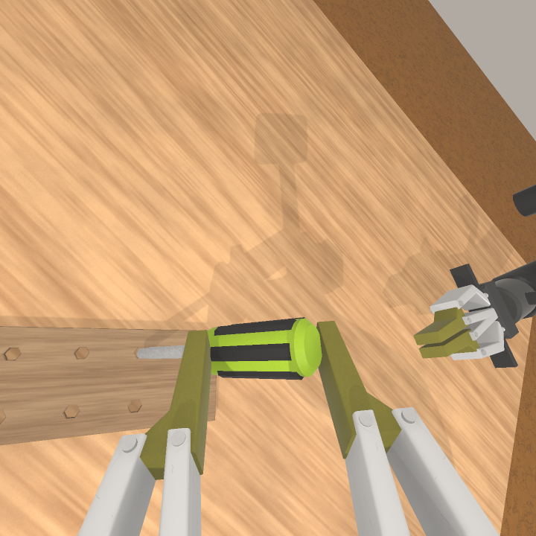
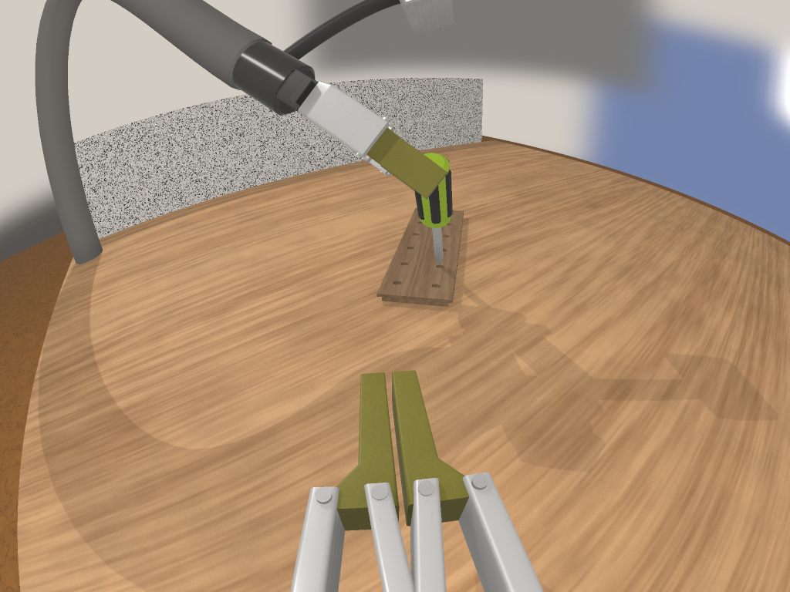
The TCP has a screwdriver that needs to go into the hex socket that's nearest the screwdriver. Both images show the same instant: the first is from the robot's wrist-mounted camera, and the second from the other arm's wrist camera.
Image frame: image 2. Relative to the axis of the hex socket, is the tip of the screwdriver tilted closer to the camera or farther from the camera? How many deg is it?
31° farther

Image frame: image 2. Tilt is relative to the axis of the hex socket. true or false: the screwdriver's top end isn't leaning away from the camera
true
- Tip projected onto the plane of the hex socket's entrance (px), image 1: (140, 353)

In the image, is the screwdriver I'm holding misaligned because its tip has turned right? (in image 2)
Yes
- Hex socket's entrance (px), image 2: (440, 266)
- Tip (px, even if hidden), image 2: (439, 260)
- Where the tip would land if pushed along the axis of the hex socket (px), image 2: (439, 266)
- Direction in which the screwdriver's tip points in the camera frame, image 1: [-0.84, 0.18, 0.51]
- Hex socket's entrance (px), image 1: (140, 352)
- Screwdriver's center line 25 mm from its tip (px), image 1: (166, 352)
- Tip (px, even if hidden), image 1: (141, 353)
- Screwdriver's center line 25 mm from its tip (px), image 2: (438, 245)
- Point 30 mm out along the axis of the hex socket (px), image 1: (143, 350)
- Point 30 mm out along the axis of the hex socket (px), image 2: (441, 236)
